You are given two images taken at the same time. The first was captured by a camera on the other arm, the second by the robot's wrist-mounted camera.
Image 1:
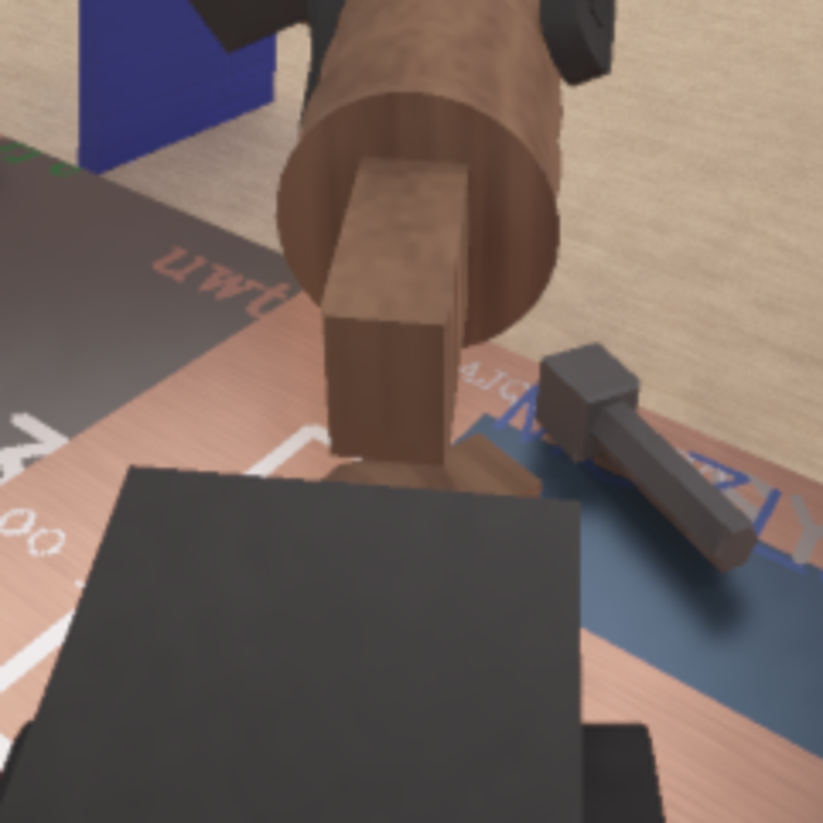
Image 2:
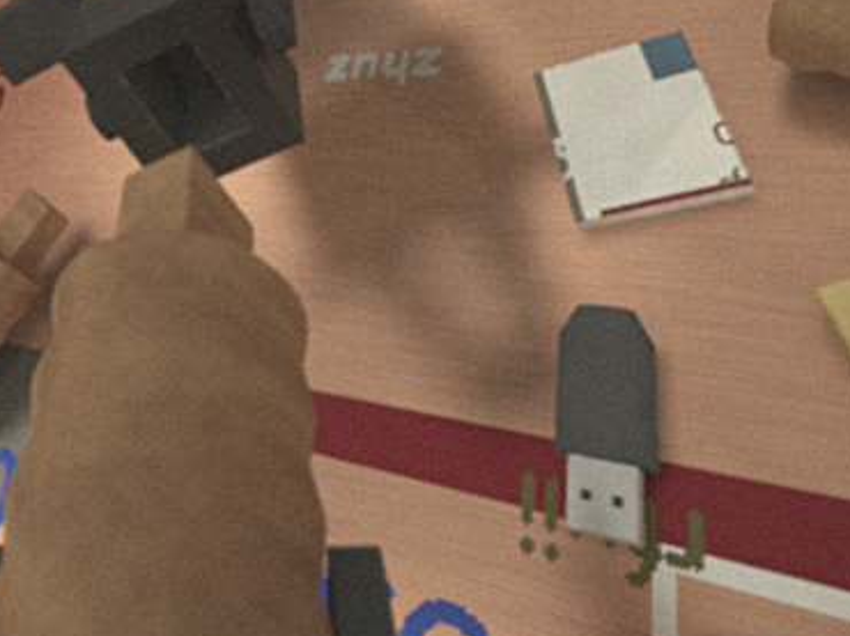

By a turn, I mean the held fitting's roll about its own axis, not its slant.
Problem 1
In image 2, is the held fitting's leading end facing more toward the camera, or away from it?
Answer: away
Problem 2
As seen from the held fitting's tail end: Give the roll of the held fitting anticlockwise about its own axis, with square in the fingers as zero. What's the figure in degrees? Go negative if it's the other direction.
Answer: +28.8
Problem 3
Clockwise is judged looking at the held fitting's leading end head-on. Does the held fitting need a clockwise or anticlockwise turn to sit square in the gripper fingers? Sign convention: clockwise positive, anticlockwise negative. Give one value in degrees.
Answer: -28.8
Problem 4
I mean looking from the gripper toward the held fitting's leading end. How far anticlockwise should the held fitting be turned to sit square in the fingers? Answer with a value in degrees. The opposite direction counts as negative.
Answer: -28.8
